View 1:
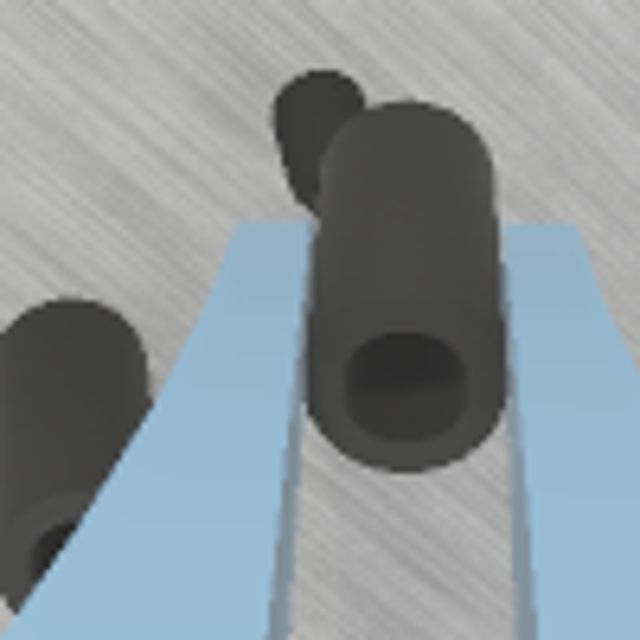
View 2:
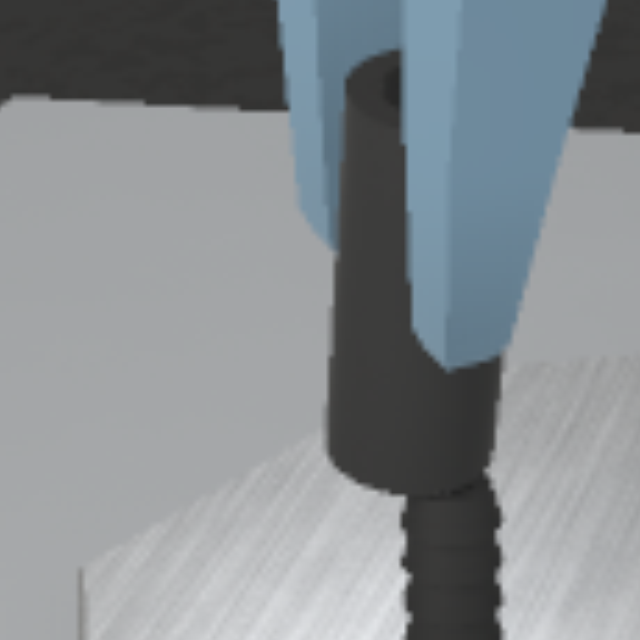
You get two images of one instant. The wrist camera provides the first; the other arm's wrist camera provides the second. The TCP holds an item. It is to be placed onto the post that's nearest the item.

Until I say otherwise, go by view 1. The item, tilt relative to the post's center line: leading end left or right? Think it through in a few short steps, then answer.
Leading end at (407, 178)
30 mm back along its center line: (405, 384)
If it were straight, that would be at (479, 373)
The difference has a component of 73.9 px left
At about 15.48 px/mm, that's 73.9 / 15.48 = 4.8 mm
Its tail end leans asin(4.8 / 30) = 9° that way, so its leading end points right
Answer: right
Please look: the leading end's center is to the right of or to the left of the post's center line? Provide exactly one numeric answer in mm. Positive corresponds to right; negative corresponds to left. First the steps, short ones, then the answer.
Leading end at (407, 178), post at (343, 188)
Gap along the axis ≈ 1.2 mm
Pushed straight on, it lands at (405, 171)
Its miss has a component of 63.9 px right
Scale that way ≈ 13.17 px/mm
Offset = 63.9 / 13.17 = 4.9 mm
Answer: +4.9
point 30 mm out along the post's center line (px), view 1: (404, 383)
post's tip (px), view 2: (450, 482)
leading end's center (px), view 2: (408, 449)
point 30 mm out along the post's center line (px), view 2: (442, 105)
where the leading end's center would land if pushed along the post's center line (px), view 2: (409, 462)
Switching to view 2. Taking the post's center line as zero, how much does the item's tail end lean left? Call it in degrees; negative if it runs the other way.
-5
